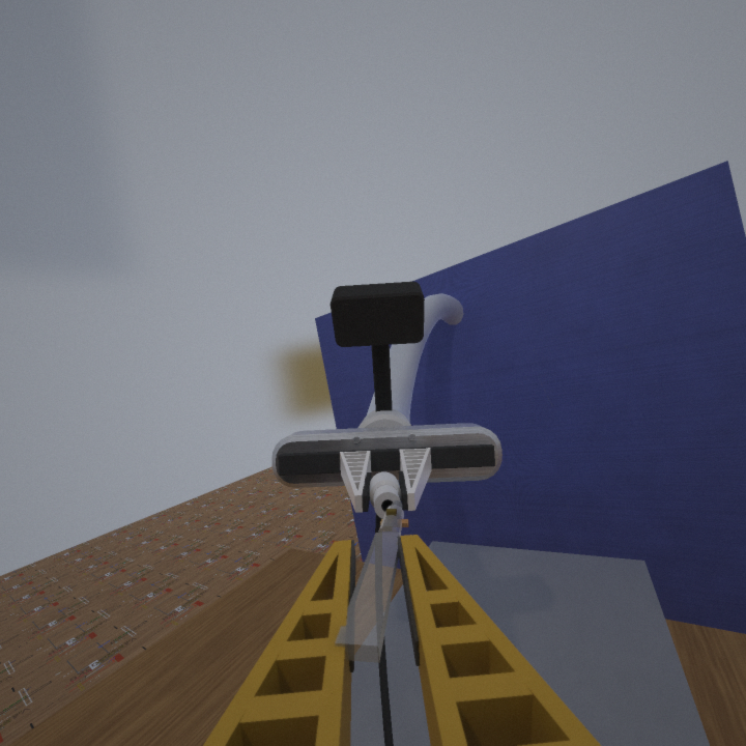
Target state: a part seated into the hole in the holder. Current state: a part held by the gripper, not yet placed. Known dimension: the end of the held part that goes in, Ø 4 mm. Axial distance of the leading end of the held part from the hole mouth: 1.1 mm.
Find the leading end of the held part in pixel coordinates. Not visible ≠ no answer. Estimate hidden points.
[397, 505]

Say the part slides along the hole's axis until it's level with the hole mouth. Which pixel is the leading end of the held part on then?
[396, 504]

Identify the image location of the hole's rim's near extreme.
[386, 500]

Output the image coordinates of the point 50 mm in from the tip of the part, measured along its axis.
[373, 591]

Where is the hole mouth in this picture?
[387, 505]

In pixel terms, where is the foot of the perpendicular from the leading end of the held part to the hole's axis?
[387, 507]
